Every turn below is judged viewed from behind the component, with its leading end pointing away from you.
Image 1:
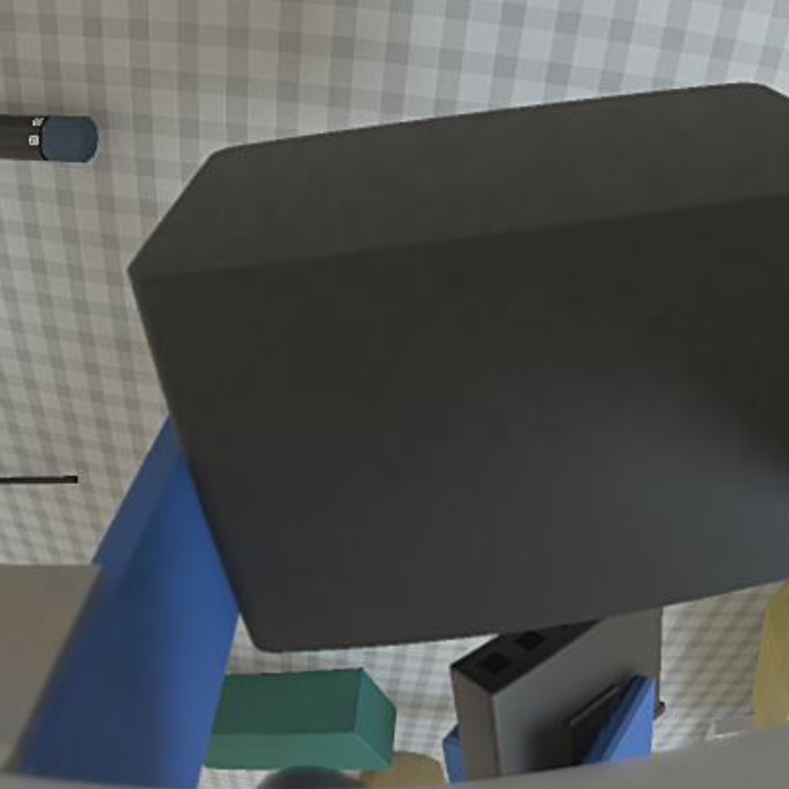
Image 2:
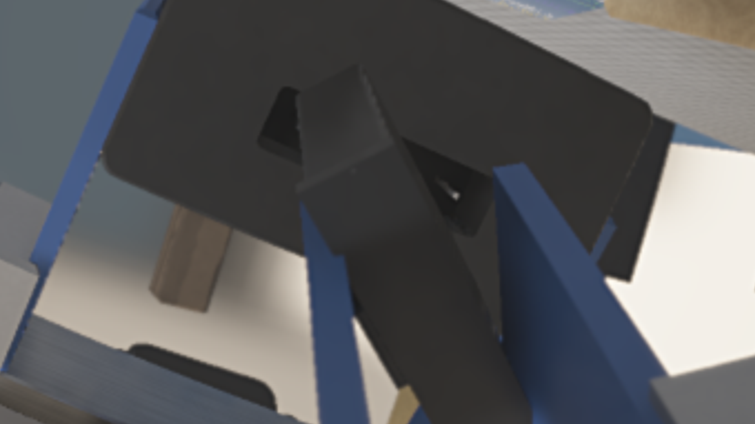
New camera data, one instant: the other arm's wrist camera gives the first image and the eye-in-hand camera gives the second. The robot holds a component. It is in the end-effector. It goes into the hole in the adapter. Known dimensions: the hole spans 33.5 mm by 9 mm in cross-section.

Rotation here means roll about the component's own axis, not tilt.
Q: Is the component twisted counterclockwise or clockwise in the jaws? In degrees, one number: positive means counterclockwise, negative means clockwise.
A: 20
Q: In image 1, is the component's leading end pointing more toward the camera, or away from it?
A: toward
